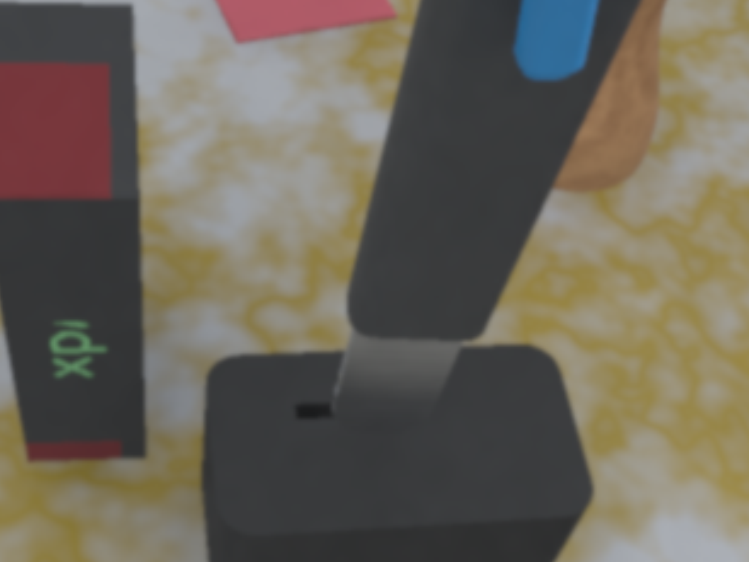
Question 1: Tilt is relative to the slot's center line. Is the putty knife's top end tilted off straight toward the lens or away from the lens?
Toward the lens, 8 degrees.
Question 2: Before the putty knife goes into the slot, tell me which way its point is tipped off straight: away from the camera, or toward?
Away
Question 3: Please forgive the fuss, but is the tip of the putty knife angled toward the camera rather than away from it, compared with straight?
No
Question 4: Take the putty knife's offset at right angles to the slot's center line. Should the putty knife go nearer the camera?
No
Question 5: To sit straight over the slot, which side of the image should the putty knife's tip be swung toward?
Right
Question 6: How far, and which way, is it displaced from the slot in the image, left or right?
6 mm right
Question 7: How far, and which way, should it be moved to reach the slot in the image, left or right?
6 mm left
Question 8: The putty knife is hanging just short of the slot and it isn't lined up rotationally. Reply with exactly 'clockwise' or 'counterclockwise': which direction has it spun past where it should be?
clockwise
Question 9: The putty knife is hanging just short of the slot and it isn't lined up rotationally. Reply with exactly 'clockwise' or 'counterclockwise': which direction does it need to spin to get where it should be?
counterclockwise
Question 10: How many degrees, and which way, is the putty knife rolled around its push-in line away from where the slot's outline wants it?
5° clockwise.
